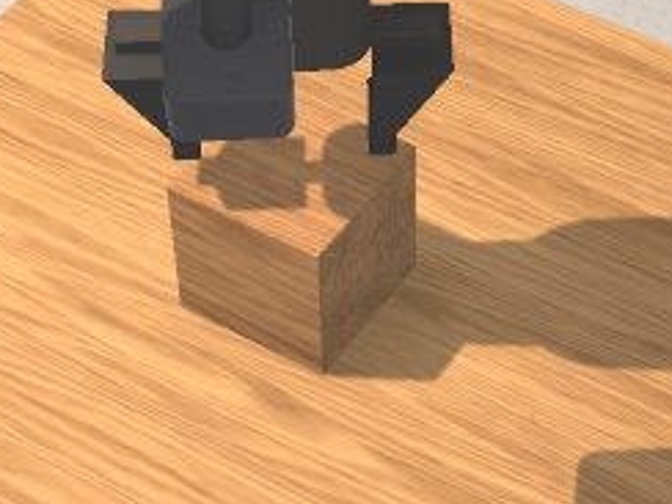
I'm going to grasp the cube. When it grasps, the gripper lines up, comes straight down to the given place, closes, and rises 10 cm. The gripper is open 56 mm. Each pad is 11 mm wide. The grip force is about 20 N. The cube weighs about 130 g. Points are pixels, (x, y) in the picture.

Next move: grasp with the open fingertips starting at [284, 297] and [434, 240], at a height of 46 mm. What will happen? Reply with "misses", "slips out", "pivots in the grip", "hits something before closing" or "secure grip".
slips out
